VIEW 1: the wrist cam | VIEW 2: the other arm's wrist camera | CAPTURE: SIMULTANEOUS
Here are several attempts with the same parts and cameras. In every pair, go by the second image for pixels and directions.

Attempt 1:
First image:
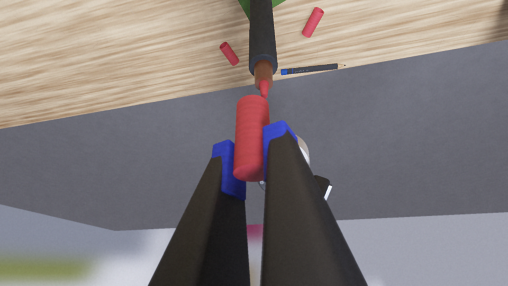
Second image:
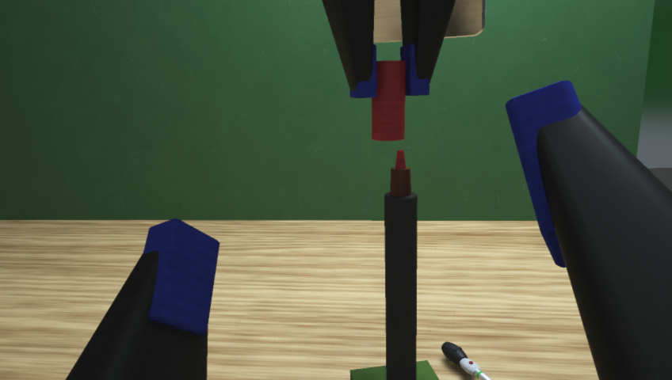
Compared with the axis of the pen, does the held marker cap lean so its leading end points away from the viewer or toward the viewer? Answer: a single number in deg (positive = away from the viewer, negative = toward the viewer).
-2

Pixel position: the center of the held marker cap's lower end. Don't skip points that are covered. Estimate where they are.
[388, 139]

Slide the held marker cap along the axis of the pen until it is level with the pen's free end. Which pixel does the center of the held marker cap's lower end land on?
[388, 150]

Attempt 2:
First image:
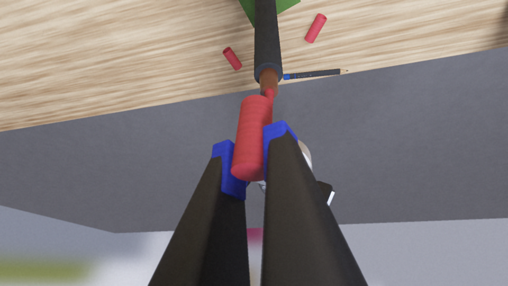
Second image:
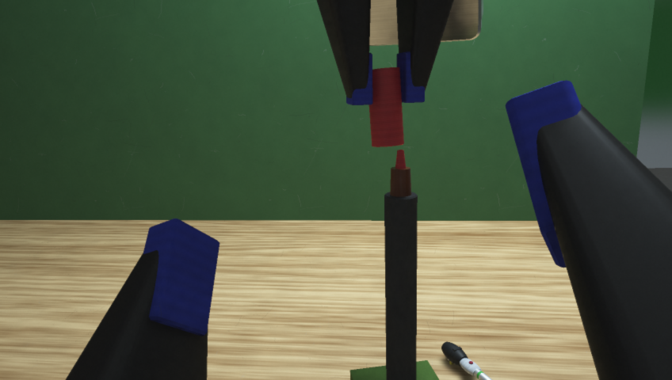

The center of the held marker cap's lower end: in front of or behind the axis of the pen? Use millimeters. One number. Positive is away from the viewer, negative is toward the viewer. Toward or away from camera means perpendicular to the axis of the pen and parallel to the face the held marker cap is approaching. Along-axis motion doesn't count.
2.1

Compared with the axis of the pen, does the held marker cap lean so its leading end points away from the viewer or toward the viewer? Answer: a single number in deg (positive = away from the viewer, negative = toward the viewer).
-3

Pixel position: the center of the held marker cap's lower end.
[387, 145]

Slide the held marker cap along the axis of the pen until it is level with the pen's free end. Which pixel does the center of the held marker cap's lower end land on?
[387, 149]

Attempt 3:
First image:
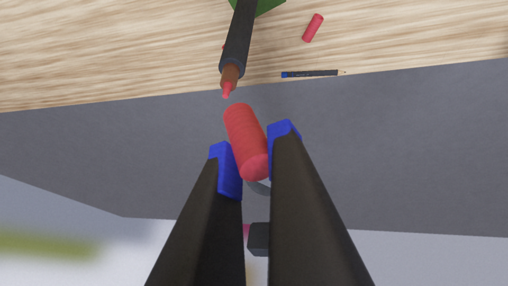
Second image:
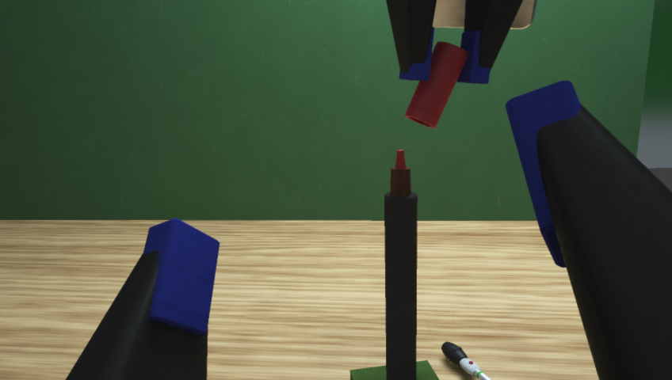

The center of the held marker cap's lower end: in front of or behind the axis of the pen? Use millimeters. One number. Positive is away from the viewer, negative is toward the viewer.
-0.9

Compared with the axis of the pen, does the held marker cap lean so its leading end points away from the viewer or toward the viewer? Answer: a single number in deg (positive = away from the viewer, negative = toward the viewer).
-11

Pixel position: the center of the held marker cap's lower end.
[419, 121]

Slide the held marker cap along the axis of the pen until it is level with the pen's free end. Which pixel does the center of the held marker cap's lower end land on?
[419, 150]

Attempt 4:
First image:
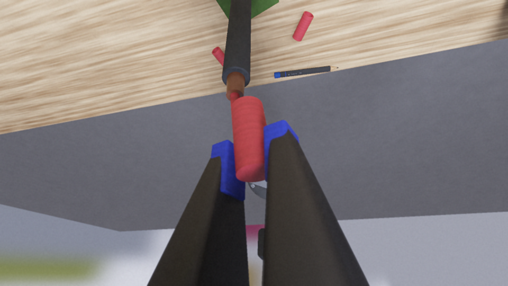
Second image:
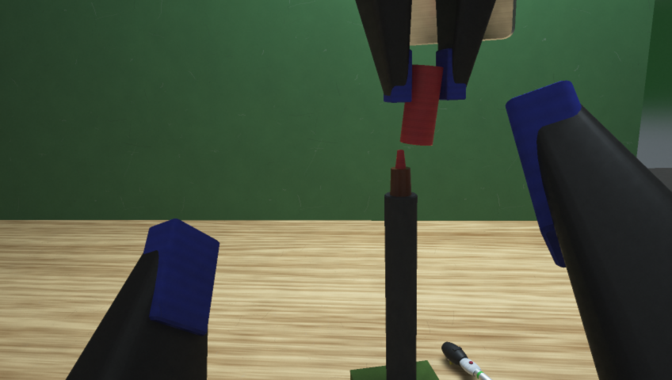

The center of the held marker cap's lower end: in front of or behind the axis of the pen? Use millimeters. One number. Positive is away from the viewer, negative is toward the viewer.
1.9

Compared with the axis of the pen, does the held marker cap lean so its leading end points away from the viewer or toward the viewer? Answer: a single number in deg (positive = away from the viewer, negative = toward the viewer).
-1

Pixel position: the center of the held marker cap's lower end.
[416, 143]

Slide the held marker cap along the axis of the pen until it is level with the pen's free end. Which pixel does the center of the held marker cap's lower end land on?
[416, 149]

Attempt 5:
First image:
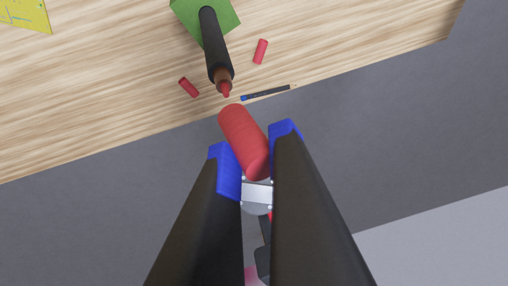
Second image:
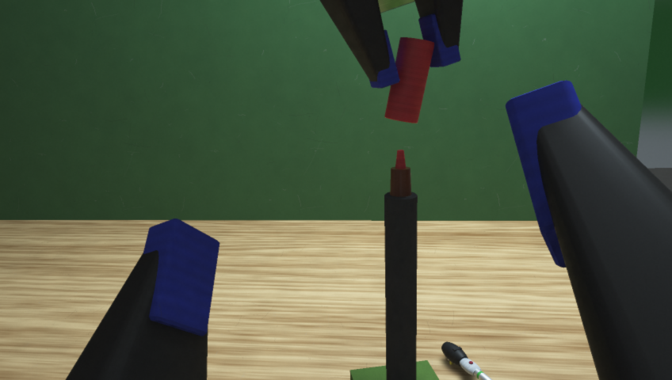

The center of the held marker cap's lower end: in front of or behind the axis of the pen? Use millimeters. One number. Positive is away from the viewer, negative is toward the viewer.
-2.4

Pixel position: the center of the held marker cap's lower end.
[400, 120]

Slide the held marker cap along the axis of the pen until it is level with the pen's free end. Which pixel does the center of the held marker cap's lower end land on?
[400, 151]

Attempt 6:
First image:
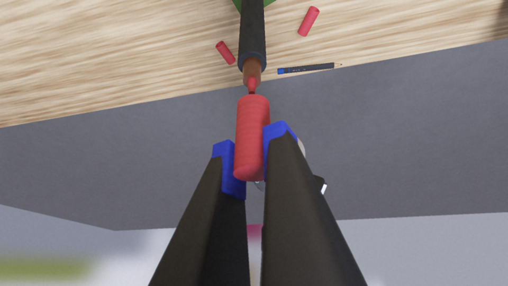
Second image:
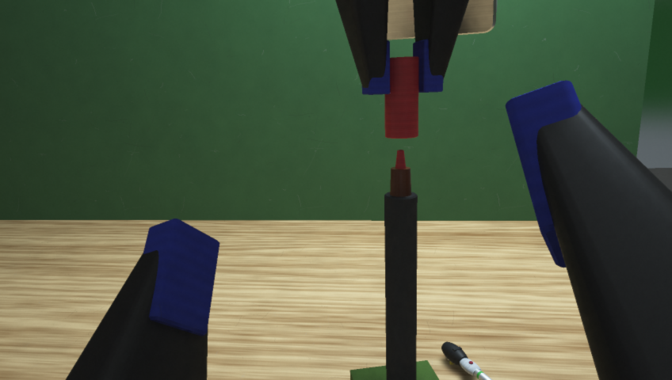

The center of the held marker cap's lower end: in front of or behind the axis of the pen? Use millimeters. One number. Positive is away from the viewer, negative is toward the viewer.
-1.4

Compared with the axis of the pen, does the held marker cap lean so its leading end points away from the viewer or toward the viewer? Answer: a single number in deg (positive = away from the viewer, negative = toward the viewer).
0

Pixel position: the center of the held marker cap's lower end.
[401, 136]

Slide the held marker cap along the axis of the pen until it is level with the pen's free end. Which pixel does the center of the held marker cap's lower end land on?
[401, 150]
